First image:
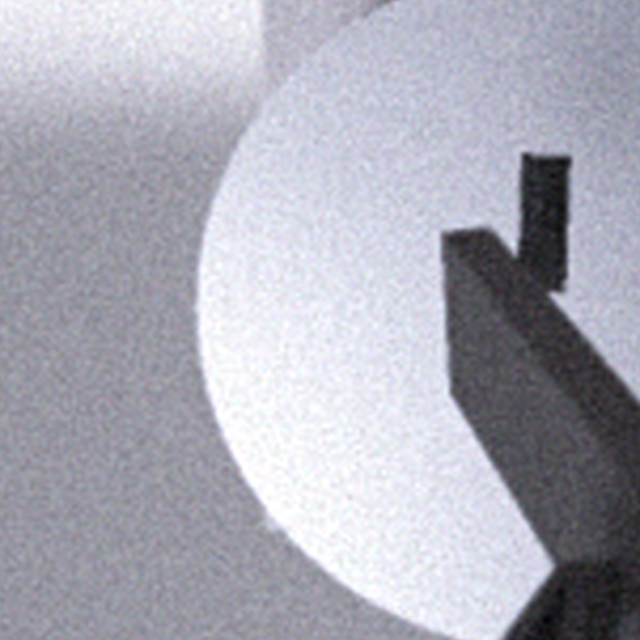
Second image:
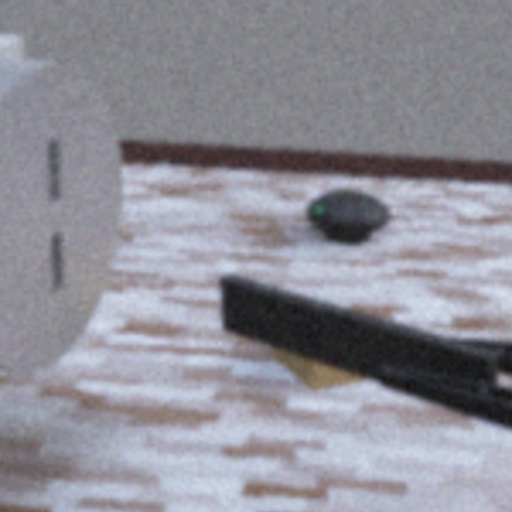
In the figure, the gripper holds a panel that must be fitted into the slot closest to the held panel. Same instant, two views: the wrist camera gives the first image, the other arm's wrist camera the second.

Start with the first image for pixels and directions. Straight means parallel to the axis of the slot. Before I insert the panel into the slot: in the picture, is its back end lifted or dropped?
Dropped

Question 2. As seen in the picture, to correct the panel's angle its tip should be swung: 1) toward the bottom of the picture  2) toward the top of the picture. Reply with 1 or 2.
1

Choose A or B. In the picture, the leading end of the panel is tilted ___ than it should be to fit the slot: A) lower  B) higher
B

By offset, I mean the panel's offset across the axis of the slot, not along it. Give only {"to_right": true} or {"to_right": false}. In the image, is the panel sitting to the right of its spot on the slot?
{"to_right": false}

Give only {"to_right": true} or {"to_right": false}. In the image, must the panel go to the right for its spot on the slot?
{"to_right": true}

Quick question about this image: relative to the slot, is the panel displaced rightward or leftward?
It's displaced leftward.

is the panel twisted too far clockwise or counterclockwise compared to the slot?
counterclockwise

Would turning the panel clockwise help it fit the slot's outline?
Yes.

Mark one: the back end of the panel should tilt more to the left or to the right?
left

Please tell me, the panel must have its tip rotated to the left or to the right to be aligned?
To the right.

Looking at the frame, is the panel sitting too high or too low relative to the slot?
Too high
